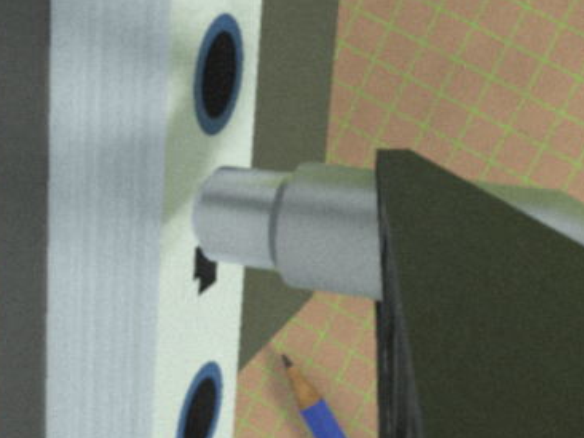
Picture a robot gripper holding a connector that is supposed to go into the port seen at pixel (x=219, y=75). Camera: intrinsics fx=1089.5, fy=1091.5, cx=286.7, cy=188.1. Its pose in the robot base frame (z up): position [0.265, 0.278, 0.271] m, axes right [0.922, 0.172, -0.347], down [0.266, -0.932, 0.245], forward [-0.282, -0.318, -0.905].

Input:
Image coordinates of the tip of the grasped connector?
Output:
[207, 211]

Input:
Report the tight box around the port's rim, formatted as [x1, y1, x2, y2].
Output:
[200, 30, 237, 119]

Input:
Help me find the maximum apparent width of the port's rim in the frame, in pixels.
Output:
89 px

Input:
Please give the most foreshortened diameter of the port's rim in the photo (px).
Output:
34 px

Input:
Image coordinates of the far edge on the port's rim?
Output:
[235, 80]

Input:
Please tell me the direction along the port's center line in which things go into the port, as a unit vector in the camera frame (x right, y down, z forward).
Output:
[-0.93, -0.17, 0.31]

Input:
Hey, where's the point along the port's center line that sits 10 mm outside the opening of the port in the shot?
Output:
[280, 83]

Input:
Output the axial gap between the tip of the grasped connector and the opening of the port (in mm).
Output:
8.4 mm

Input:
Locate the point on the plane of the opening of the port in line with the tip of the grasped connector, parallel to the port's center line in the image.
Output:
[152, 200]

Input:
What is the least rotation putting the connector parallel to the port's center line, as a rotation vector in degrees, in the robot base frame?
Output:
[0, 3, -4]

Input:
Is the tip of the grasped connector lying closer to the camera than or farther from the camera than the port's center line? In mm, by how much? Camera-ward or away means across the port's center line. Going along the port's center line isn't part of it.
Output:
Closer, 16.5 mm

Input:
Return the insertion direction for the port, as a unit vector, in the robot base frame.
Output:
[-0.99, -0.10, 0.00]

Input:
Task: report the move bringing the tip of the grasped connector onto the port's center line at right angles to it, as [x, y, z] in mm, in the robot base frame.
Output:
[-1.5, 14.5, -21.2]

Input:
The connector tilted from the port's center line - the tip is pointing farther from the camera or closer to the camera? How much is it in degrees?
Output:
Farther, 4 deg

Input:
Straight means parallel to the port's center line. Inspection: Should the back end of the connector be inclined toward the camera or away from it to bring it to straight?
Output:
The back end should be inclined 4° away from the camera.

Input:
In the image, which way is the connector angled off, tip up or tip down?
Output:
Tip down

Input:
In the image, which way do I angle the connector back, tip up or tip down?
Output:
Tip up

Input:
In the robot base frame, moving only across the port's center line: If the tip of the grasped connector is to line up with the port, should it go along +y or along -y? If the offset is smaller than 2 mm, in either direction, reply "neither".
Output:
+y
